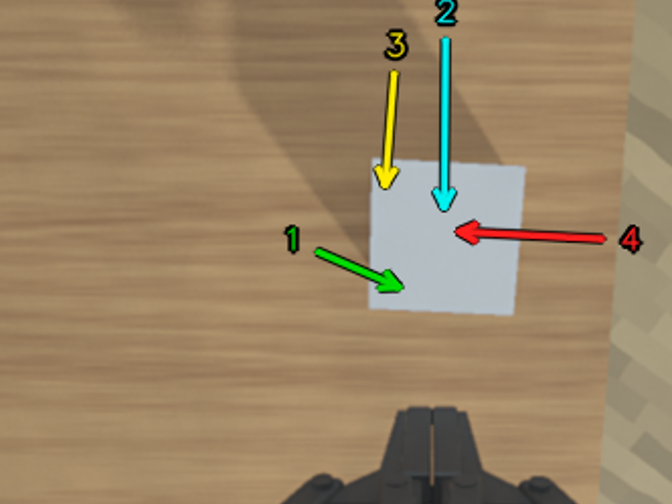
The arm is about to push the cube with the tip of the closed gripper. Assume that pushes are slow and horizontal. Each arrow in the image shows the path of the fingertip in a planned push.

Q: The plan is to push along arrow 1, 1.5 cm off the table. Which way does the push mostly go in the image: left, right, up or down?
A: right

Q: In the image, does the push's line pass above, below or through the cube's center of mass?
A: Below it

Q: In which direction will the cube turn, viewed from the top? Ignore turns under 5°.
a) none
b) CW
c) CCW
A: c
